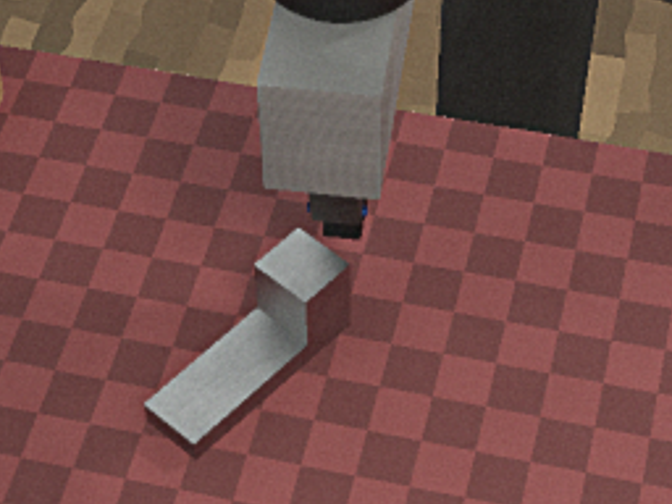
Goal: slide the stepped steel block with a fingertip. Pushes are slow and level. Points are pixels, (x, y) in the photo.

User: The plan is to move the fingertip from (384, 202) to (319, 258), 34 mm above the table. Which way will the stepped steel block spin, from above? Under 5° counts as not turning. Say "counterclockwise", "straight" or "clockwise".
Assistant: straight
